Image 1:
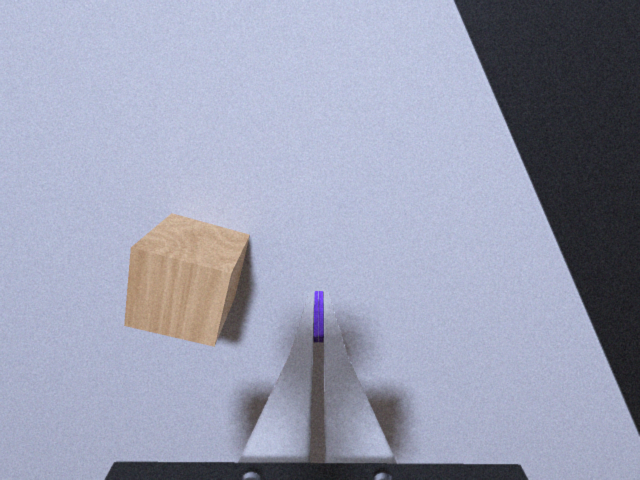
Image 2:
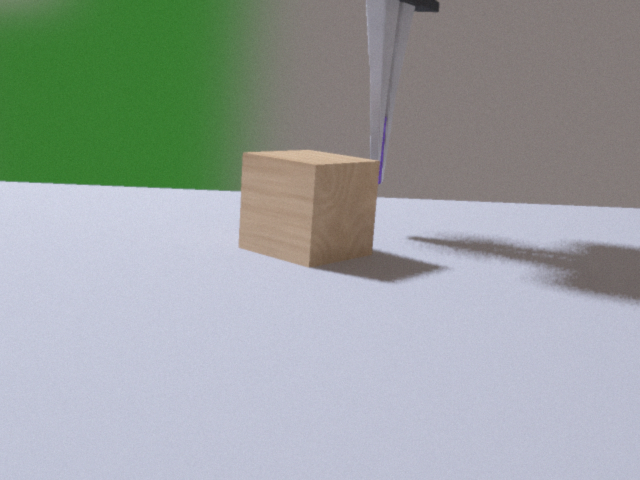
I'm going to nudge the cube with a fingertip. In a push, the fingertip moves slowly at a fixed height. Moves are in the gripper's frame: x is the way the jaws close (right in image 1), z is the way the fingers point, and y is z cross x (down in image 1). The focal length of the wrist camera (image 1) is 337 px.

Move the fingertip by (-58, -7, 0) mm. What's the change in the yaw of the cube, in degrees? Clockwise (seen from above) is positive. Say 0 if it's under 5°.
0

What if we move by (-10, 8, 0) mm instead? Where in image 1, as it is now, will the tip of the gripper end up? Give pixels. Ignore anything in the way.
(301, 305)

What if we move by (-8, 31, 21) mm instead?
(306, 316)

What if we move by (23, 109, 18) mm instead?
(348, 405)

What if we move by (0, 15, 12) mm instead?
(318, 303)

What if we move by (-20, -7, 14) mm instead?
(283, 269)
